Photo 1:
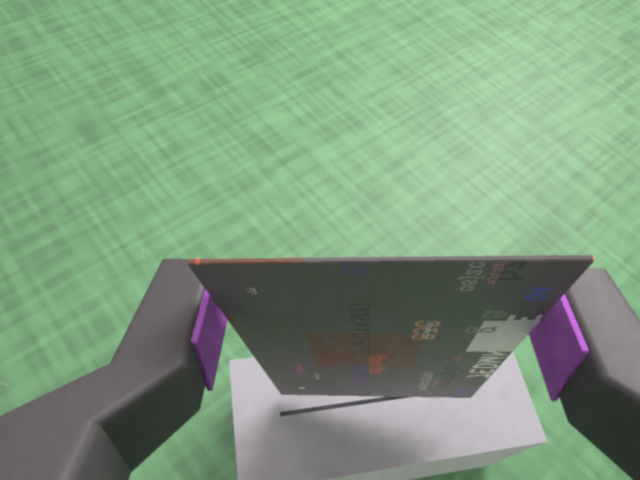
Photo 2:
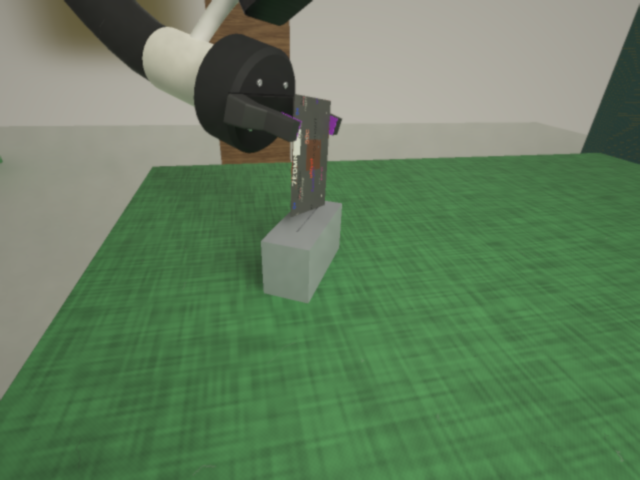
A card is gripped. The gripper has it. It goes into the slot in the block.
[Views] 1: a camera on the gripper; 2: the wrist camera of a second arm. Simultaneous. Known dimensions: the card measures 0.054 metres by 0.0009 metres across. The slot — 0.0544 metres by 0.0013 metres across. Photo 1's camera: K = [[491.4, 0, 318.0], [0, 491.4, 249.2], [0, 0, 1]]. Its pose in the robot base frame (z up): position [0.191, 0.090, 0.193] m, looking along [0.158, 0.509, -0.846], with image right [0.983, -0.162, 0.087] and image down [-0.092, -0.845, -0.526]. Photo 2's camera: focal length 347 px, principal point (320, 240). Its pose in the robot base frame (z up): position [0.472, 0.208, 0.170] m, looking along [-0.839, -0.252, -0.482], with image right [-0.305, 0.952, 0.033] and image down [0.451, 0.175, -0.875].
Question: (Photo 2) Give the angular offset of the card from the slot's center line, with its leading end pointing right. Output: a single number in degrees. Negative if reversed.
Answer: -1.5
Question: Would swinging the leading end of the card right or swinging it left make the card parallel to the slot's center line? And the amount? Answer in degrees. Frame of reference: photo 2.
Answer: Right, 1.5°
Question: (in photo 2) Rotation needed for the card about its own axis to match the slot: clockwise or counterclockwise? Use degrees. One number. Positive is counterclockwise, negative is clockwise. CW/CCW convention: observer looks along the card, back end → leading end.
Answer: 11.3
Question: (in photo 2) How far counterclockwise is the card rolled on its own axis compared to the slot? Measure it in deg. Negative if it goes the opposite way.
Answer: -11.3
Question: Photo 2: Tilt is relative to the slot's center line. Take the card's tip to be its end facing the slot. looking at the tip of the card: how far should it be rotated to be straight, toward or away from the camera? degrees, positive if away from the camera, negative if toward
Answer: +10.5°
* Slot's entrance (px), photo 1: (370, 401)
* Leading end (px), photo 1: (374, 395)
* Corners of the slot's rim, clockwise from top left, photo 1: (283, 411), (452, 386), (453, 391), (283, 416)
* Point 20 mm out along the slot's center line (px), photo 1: (383, 380)
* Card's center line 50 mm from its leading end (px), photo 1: (377, 341)
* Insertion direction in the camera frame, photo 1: [-0.09, 0.53, 0.85]
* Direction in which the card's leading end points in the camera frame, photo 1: [0.09, 0.47, 0.88]
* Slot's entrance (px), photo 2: (308, 217)
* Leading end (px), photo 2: (308, 210)
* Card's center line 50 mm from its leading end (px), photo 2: (311, 147)
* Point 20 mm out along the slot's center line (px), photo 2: (309, 195)
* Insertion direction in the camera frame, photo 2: [-0.03, 0.88, 0.48]
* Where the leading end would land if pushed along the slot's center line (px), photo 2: (308, 217)
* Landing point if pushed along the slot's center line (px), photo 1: (370, 401)
